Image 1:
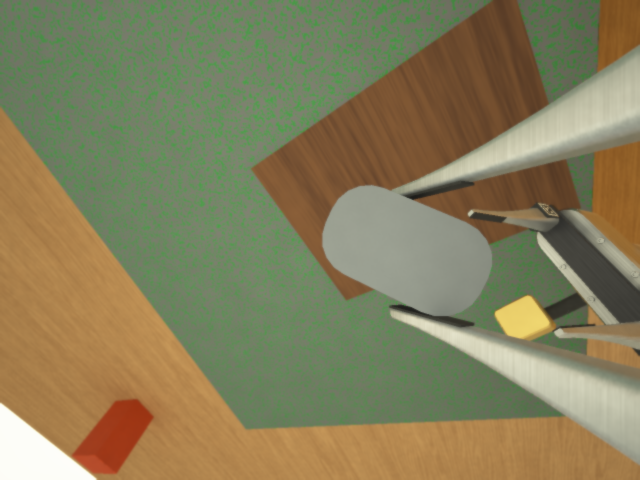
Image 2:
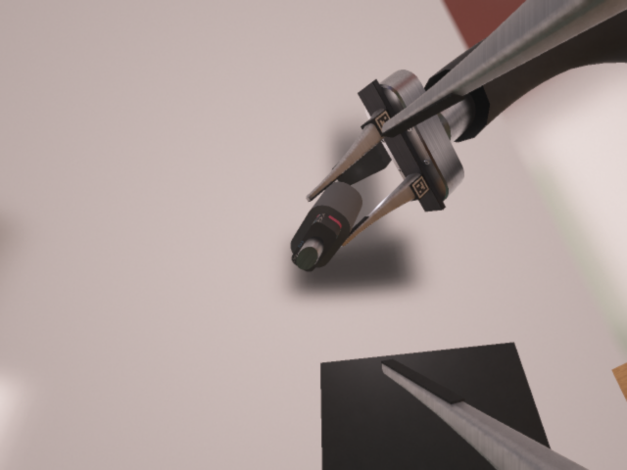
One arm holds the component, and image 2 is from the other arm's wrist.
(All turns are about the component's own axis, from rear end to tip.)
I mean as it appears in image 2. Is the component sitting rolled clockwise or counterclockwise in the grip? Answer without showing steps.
counterclockwise
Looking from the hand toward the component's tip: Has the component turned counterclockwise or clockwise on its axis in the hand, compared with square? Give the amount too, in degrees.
clockwise, 25.1°
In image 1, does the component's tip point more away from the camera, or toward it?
away
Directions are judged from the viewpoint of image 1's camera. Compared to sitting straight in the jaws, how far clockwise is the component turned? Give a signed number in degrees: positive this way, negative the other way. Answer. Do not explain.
25.1
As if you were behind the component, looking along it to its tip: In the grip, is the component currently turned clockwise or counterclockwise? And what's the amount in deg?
clockwise, 25.1°
